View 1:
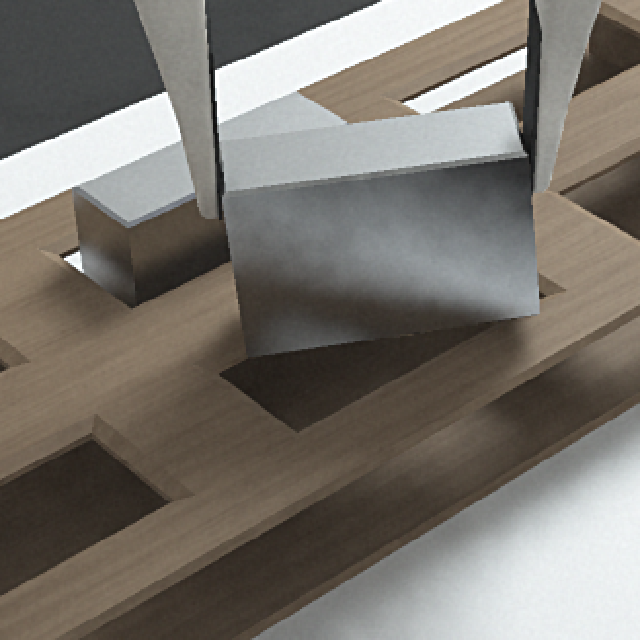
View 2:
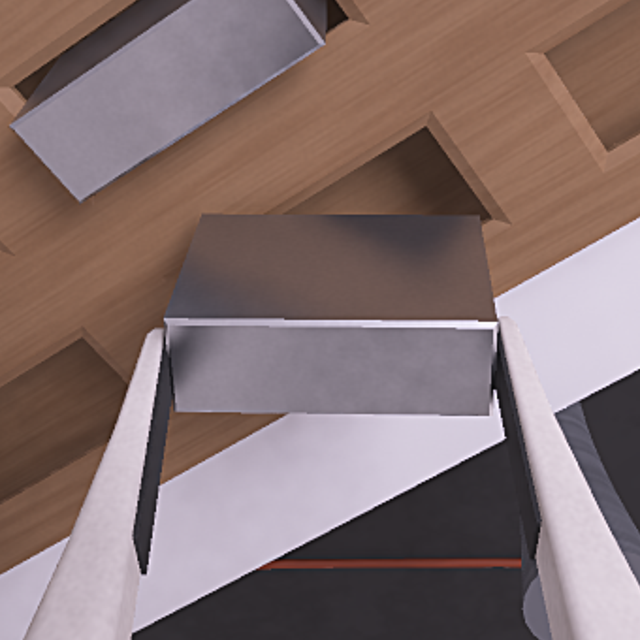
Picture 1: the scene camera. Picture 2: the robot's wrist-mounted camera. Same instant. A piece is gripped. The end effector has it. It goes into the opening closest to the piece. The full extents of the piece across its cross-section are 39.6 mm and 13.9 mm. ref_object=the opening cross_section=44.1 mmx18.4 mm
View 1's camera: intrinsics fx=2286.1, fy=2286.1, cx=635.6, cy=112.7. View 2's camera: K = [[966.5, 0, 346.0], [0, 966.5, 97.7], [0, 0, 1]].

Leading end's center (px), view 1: x=389, y=309
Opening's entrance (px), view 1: x=384, y=326
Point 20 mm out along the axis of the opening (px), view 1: x=377, y=204
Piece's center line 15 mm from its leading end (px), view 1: x=379, y=218
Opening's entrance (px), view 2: x=334, y=252
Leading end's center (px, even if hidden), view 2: x=340, y=254
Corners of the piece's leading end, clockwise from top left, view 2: x=206, y=215, x=475, y=216, x=472, y=292, x=212, y=290
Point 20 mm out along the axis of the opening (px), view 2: x=334, y=335
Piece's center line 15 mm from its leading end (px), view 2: x=335, y=315
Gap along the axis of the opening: 2.1 mm
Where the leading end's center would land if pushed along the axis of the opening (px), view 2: x=340, y=247
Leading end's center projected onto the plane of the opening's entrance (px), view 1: x=390, y=322
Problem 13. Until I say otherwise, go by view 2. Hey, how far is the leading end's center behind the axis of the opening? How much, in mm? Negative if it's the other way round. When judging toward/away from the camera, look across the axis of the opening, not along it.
-0.9
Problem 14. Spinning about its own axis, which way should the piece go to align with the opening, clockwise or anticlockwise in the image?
It should go anticlockwise.
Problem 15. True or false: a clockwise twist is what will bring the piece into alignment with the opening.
False
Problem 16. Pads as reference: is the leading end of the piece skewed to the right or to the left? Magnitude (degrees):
4° right
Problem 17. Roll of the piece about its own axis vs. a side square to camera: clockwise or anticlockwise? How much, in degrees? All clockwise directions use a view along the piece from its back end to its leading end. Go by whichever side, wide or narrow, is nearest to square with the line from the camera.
6° anticlockwise
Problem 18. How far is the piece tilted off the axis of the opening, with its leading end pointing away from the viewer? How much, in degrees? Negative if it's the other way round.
1
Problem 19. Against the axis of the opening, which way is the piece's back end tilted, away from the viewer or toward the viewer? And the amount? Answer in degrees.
1° toward
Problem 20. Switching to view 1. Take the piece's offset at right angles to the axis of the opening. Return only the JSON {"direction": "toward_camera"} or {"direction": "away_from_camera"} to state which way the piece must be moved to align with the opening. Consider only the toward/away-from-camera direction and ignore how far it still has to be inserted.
{"direction": "toward_camera"}
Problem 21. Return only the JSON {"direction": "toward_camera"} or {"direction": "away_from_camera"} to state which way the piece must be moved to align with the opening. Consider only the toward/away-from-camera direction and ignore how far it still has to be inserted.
{"direction": "toward_camera"}
